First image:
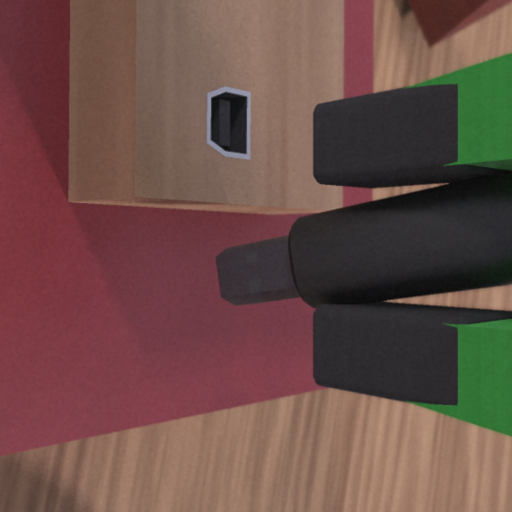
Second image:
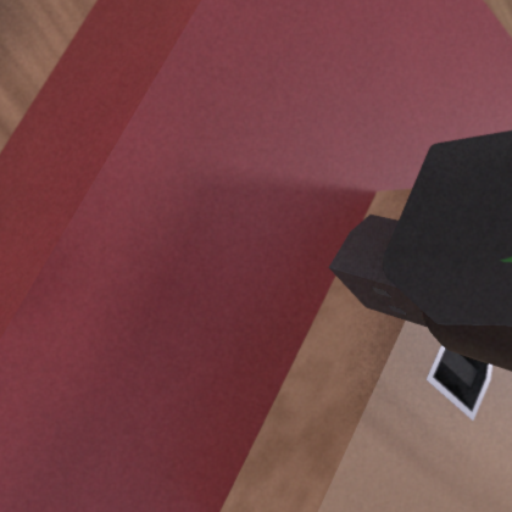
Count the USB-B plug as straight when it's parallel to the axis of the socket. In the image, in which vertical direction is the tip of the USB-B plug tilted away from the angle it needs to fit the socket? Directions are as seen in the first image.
Down
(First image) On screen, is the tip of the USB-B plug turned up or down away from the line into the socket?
down
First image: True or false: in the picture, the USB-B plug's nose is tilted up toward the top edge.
False
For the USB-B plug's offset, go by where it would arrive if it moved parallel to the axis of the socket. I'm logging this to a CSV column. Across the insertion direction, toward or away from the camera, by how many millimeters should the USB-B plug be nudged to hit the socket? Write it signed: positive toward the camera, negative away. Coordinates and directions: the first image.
-2.5
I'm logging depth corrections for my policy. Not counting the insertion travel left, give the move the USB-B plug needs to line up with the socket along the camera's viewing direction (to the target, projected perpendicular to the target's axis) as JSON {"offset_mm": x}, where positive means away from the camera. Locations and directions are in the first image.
{"offset_mm": 2.5}
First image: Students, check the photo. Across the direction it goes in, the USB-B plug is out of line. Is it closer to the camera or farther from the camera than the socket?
Closer
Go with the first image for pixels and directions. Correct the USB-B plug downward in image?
No
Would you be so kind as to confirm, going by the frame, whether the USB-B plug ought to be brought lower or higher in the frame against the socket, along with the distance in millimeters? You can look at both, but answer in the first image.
Higher, 21.4 mm
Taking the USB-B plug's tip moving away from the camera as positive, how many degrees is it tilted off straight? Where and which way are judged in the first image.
-8°
